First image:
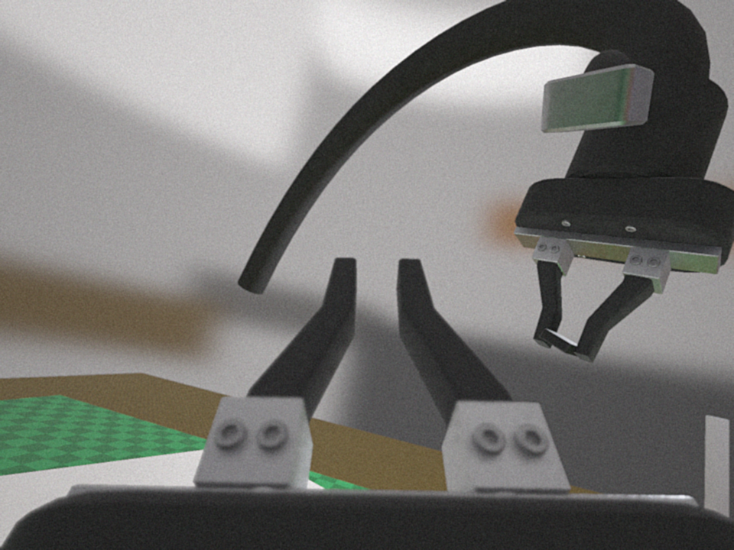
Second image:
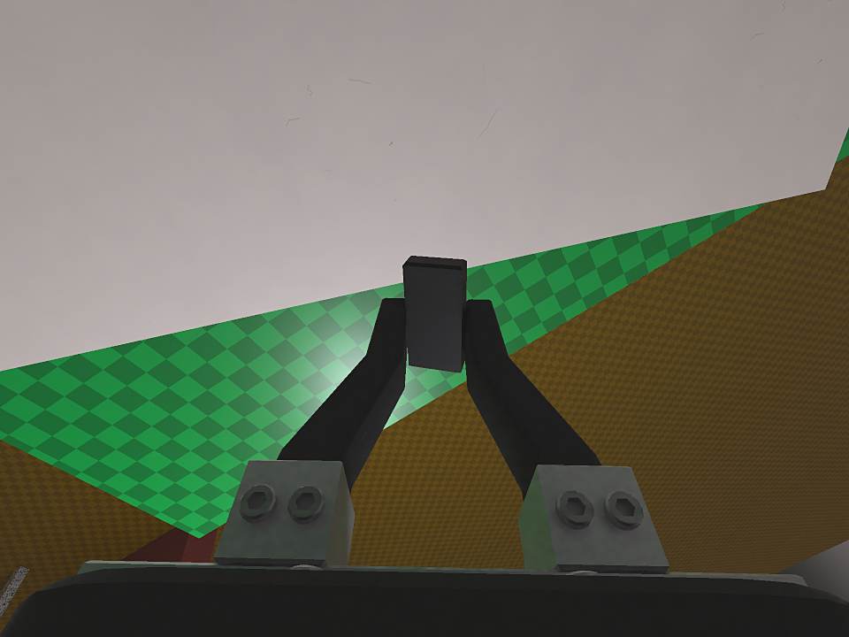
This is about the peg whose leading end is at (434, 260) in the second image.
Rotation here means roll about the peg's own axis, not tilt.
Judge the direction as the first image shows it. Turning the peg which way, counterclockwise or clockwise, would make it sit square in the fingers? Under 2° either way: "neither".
Counterclockwise
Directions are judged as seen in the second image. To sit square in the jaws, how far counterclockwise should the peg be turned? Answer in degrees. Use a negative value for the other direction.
15
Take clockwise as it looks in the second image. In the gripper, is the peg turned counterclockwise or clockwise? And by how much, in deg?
Clockwise, 15°
